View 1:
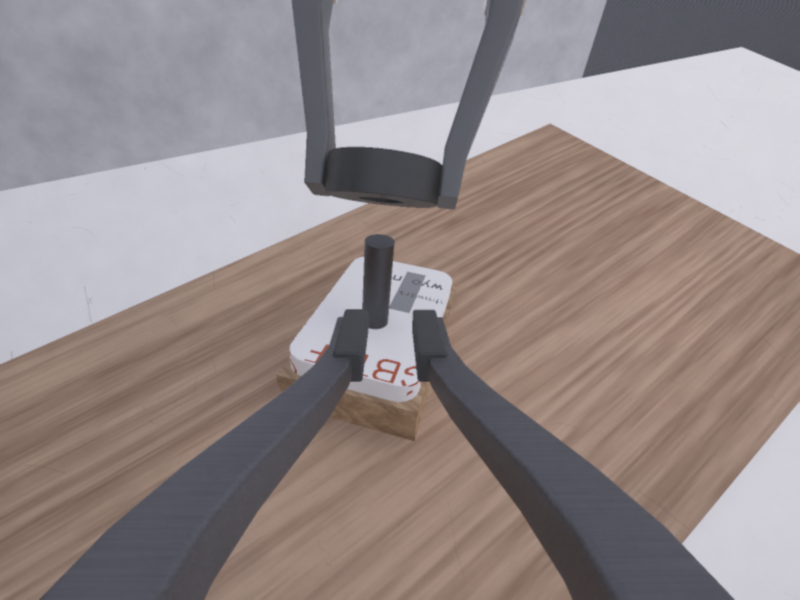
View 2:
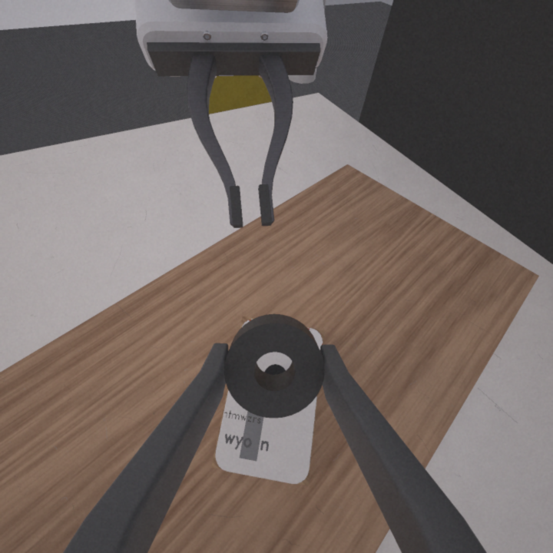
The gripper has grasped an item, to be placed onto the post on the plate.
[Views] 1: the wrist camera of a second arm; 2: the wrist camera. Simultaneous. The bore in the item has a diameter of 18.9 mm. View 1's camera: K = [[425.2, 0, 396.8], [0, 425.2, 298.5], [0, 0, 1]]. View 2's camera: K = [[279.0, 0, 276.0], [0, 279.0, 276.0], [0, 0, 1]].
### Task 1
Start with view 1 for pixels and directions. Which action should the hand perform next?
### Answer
Tilt the item's tail end 2° to the left and 27° toward the viewer, pivoting on its leading end. Shift the item 9 mm away from the viewer. Then slide it straight on.
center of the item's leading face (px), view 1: [381, 200]
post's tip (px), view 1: [379, 241]
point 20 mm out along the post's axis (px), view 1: [382, 199]
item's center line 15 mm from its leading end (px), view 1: [385, 162]
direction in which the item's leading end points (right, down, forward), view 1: [-0.11, 0.99, 0.13]
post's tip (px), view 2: [275, 376]
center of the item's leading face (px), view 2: [274, 357]
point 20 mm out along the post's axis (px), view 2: [275, 376]
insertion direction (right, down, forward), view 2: [-0.01, 0.34, 0.94]
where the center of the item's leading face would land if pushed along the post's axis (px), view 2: [274, 359]
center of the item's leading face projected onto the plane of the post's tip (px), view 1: [378, 250]
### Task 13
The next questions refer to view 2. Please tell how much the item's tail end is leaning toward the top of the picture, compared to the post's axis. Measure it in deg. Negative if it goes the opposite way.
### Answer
-27
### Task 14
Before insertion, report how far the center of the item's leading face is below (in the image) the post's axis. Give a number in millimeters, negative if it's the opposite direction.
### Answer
-9
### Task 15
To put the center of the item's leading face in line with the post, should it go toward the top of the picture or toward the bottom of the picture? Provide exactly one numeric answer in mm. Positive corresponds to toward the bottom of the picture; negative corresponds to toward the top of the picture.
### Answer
9
